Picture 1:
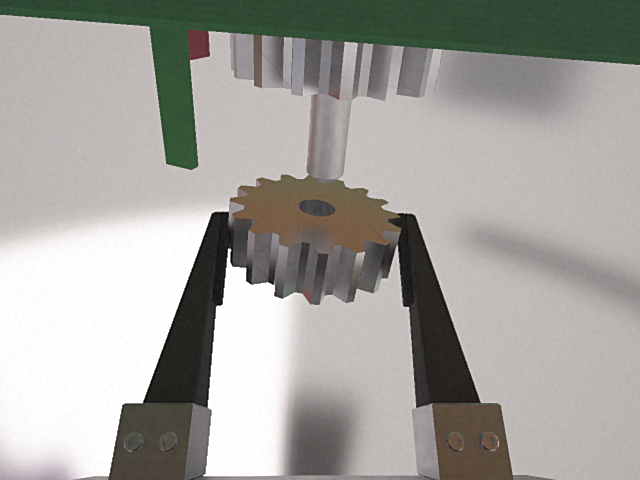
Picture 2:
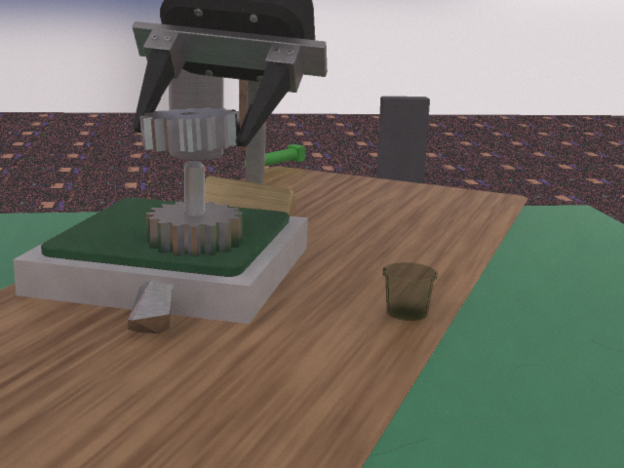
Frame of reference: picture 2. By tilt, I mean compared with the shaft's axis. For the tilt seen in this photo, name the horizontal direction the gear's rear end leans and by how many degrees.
Left, 3°

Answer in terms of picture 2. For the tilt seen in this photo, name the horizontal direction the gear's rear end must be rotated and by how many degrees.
Right, 3°

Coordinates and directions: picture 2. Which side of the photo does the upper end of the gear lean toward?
The left.

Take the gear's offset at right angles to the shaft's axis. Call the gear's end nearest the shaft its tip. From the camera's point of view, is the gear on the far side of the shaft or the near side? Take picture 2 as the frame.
The far side

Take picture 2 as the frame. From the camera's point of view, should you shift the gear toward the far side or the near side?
The near side

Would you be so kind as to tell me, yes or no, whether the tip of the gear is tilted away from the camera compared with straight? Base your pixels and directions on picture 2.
No

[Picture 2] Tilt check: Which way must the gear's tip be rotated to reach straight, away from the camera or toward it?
The tip must be rotated 3° away from the camera.

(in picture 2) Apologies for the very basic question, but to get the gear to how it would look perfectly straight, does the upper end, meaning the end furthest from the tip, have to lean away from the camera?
No

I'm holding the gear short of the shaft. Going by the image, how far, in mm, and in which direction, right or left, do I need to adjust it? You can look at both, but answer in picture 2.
1.1 mm, right

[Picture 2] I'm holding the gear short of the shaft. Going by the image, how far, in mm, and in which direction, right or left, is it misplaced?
1.1 mm, left

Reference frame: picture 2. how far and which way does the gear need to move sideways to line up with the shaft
1.1 mm right
